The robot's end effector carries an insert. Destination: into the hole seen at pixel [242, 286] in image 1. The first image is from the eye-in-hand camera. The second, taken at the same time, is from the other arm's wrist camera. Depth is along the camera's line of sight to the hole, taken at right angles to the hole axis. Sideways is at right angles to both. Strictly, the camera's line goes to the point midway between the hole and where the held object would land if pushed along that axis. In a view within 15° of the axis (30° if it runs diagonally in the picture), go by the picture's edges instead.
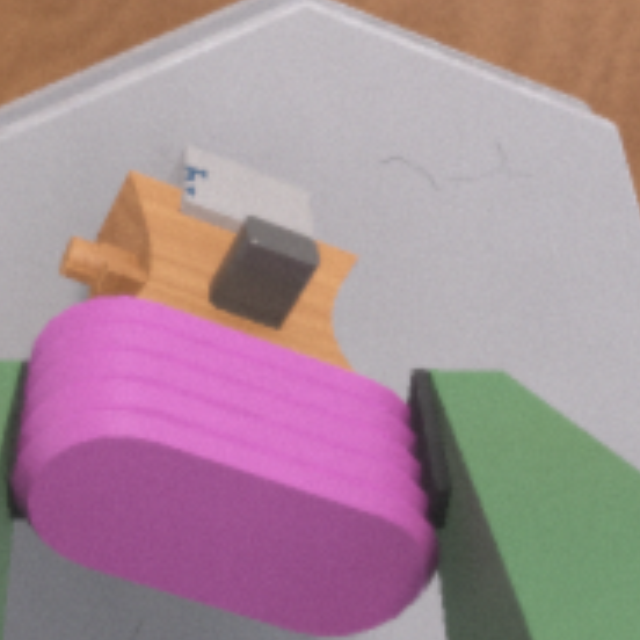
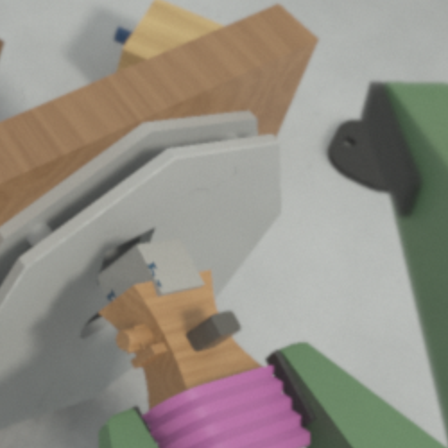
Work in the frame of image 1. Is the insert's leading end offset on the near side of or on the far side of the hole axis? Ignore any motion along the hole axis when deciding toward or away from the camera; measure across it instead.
Near side
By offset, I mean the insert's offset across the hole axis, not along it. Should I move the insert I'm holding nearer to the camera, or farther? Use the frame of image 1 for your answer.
I should move it farther.
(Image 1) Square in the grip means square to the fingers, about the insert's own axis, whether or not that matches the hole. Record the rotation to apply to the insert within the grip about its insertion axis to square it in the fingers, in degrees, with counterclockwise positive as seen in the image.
+22.5°
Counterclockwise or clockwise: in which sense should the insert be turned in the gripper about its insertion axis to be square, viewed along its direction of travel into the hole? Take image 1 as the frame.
Counterclockwise
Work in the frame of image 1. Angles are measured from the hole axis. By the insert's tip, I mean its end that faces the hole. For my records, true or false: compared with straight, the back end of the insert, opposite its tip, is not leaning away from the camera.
False
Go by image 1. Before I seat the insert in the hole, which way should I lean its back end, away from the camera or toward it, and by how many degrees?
Toward the camera, by 8.5 degrees.
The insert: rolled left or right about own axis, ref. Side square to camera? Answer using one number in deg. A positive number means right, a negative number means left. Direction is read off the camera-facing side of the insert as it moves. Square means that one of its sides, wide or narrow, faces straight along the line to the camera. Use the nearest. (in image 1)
26.3
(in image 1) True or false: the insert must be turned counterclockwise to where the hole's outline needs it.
True
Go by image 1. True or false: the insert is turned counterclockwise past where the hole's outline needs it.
False
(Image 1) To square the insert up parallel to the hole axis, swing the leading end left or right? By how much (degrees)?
11.7° left
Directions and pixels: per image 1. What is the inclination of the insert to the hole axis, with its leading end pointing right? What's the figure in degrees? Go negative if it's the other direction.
11.7
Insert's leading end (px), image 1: (219, 216)
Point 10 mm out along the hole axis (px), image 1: (259, 326)
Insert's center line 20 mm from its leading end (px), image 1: (223, 340)
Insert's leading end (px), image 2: (137, 256)
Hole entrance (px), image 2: (124, 257)
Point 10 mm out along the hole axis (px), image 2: (154, 293)
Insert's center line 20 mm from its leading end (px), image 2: (185, 348)
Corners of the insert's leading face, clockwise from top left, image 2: (98, 275), (136, 244), (177, 238), (139, 267)
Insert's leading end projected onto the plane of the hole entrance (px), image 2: (120, 236)
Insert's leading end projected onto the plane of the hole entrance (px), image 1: (210, 197)
